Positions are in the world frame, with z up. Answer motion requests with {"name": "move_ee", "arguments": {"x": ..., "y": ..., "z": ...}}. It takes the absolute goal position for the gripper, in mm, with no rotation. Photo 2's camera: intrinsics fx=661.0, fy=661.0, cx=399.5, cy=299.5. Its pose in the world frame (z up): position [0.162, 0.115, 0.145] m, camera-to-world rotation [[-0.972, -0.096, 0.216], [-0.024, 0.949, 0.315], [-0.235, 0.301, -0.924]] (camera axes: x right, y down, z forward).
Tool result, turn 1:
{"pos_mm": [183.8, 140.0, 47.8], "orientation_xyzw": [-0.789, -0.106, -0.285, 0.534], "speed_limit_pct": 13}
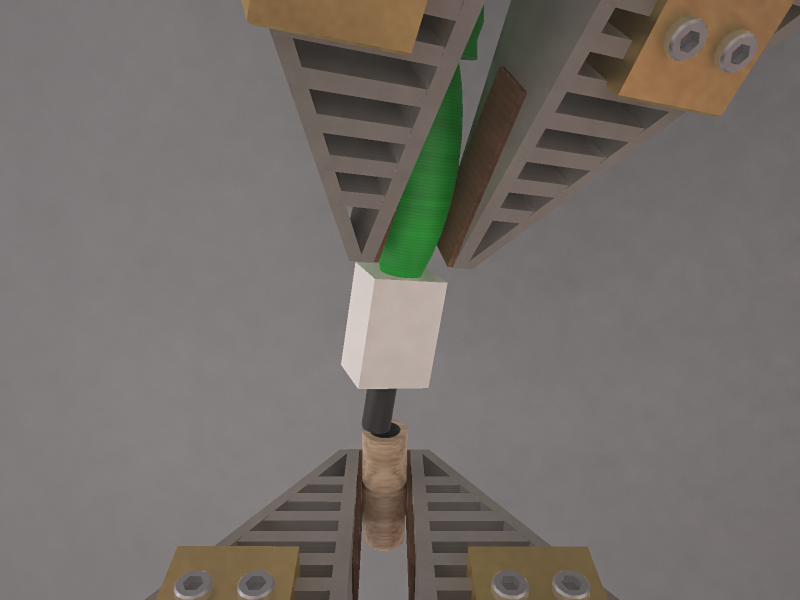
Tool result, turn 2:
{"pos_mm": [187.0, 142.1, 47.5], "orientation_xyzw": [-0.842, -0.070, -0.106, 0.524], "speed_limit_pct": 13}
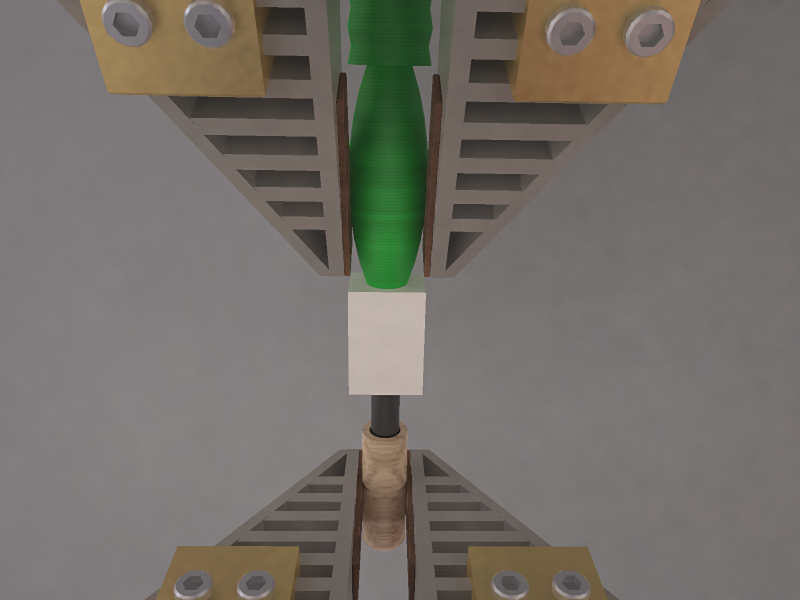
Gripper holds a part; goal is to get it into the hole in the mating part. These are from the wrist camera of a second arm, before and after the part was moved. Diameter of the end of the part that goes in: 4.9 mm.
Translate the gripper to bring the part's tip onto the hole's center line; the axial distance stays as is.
{"name": "move_ee", "arguments": {"x": 187.0, "y": 142.1, "z": 47.5}}

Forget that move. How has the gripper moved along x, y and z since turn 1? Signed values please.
[3.2, 2.1, -0.3]
